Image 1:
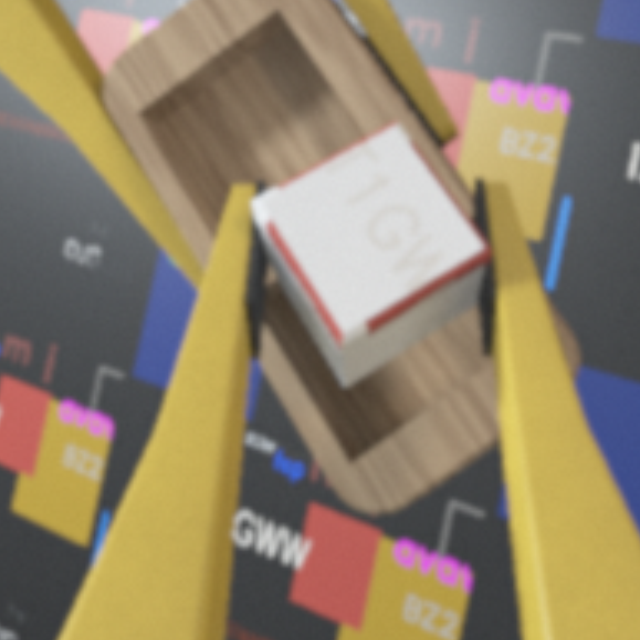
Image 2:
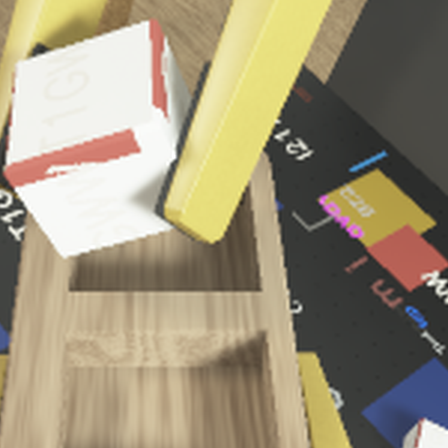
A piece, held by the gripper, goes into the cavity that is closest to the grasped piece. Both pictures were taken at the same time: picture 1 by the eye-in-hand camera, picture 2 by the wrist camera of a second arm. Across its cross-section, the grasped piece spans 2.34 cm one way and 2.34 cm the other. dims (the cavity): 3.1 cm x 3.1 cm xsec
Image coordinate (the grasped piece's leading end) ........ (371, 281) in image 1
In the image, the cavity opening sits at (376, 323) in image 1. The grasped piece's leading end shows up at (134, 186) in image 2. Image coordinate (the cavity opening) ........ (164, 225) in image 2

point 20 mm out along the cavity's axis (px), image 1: (342, 317)
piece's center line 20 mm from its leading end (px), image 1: (370, 227)
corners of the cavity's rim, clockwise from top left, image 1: (249, 298), (401, 187), (511, 349), (350, 464)
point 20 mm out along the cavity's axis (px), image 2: (165, 130)
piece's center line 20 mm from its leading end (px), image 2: (84, 96)
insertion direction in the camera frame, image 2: [-0.01, 0.70, 0.71]
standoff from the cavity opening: 12 mm
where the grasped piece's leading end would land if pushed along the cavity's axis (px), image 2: (135, 239)
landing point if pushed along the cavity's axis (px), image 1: (388, 287)
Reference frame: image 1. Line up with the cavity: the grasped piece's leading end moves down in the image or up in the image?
down
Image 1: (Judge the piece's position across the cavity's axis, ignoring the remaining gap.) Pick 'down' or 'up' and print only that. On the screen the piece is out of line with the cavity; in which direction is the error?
up
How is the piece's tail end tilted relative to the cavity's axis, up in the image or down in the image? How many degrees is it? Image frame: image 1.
up, 17°
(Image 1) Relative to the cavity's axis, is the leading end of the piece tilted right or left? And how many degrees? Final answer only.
left, 13°
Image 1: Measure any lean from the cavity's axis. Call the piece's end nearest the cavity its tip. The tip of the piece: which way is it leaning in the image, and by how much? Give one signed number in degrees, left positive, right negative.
13°
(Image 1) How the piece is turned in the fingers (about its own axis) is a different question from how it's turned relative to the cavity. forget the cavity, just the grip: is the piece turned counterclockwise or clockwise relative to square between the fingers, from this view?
counterclockwise
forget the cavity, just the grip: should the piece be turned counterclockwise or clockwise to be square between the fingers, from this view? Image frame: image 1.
clockwise
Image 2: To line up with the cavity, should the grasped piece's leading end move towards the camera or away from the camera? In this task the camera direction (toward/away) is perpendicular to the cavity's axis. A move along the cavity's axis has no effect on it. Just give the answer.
away
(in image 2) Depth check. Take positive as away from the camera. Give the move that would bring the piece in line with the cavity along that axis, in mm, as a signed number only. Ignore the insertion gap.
+3
